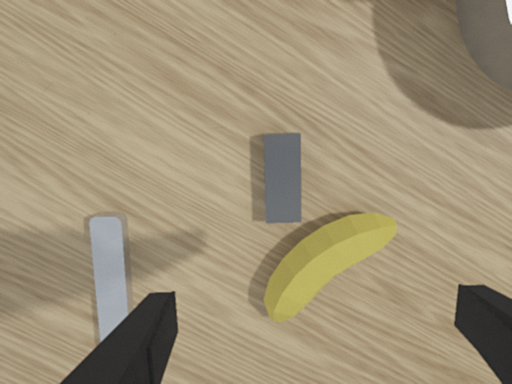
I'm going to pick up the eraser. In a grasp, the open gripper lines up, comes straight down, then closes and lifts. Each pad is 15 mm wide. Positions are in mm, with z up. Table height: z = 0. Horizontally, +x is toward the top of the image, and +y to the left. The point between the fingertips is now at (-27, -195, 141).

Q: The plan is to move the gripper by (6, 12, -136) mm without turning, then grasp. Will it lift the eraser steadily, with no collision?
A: Yes

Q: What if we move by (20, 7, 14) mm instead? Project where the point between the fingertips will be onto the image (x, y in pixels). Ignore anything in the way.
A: (300, 268)

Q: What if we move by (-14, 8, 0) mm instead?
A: (290, 345)

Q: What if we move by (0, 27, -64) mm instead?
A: (240, 238)

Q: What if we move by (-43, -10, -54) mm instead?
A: (315, 328)

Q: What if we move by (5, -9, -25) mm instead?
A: (328, 261)

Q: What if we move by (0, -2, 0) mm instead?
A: (322, 307)

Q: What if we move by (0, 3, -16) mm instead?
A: (300, 285)
